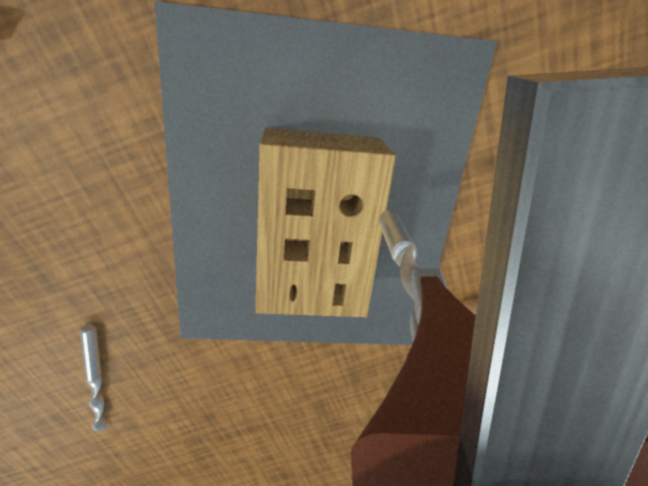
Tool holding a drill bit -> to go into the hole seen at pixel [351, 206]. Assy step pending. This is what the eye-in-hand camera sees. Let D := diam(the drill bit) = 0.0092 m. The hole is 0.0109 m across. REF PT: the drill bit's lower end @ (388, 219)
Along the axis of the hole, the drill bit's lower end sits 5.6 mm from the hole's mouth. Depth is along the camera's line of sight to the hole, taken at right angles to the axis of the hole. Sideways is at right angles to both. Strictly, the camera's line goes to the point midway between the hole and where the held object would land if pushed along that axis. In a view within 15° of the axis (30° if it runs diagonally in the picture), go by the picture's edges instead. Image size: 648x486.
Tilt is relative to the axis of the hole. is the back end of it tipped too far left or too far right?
left
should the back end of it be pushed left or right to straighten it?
right
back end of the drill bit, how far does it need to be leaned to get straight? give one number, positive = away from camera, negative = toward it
+7°
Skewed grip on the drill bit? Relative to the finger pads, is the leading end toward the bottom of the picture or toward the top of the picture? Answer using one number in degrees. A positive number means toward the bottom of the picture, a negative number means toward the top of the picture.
6
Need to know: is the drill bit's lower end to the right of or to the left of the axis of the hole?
right
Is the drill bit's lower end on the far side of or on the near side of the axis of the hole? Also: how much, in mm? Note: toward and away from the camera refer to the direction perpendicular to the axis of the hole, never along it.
11.3 mm to the far side
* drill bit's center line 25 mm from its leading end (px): (397, 238)
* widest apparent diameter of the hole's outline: 24 px
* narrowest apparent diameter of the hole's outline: 22 px
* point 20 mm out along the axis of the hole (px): (358, 223)
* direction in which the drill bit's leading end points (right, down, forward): [0.01, -0.36, 0.93]
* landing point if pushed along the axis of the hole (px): (385, 214)
